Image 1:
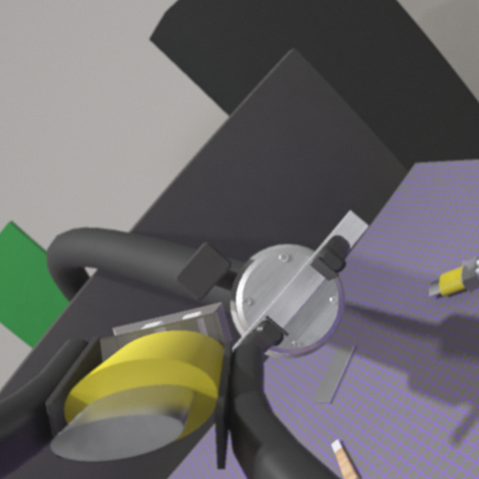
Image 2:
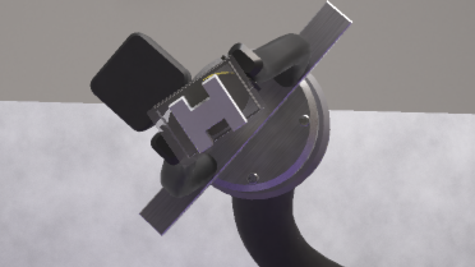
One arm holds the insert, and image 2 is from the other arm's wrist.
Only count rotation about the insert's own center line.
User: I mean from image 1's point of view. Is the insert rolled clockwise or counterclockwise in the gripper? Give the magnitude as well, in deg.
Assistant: 15° counterclockwise
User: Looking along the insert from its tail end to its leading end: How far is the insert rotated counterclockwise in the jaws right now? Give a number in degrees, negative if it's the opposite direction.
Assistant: 15
